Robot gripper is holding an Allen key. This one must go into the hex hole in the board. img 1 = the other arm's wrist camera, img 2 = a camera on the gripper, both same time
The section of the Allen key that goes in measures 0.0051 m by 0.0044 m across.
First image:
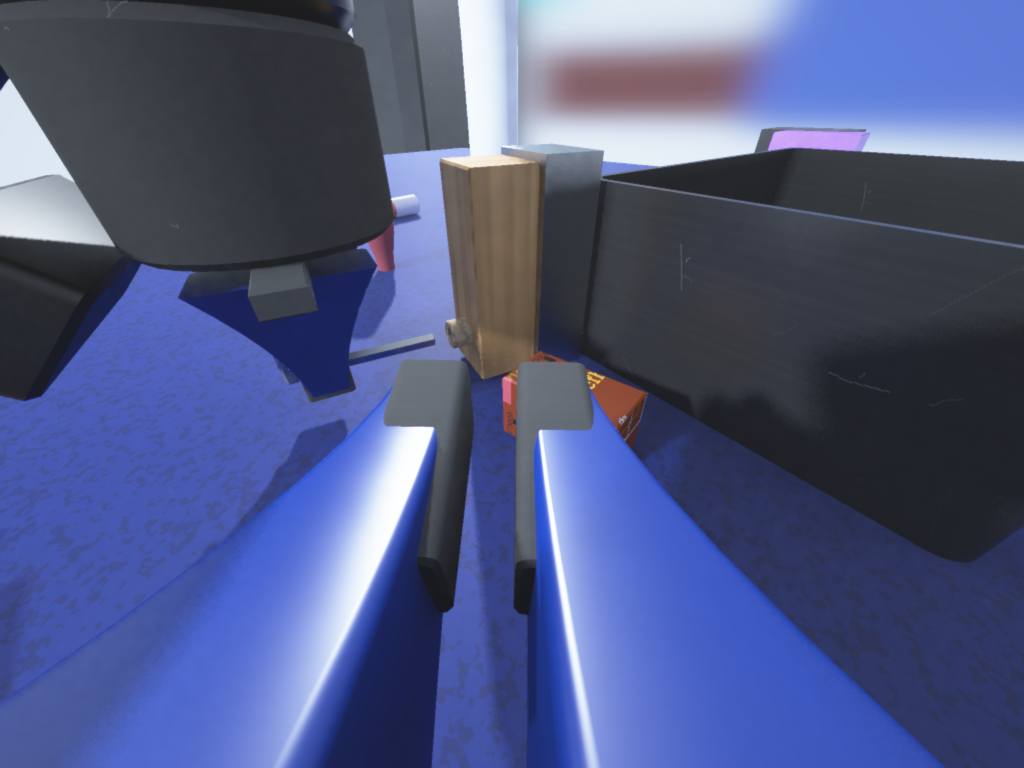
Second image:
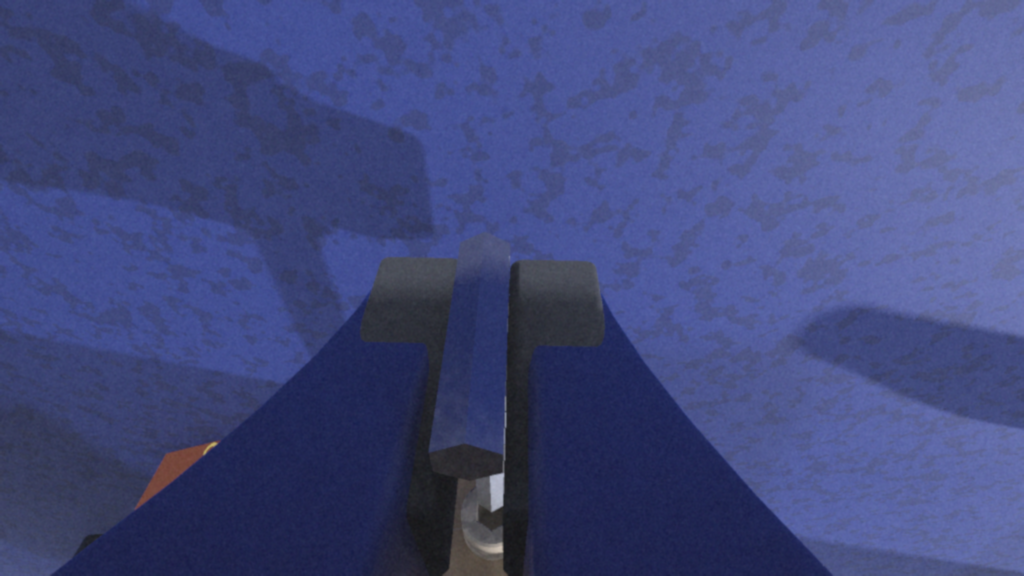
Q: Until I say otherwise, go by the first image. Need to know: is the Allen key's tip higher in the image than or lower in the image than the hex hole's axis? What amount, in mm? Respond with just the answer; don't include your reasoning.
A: 0.1 mm lower
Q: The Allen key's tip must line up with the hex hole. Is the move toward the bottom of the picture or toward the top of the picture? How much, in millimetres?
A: 0.1 mm up
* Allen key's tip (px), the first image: (433, 339)
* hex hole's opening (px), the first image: (449, 335)
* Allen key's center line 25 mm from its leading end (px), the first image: (365, 355)
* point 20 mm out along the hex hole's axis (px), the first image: (397, 347)
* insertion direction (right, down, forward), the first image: [0.89, -0.28, 0.37]
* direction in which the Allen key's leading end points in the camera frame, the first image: [0.89, -0.28, 0.37]
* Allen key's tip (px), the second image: (492, 496)
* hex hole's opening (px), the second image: (492, 511)
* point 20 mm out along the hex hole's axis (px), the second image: (490, 457)
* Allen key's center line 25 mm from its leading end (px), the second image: (489, 414)
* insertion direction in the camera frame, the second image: [-0.01, 0.71, 0.70]
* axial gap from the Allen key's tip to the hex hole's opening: 6.3 mm
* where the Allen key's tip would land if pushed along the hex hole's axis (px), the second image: (493, 511)
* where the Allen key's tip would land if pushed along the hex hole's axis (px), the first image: (449, 335)
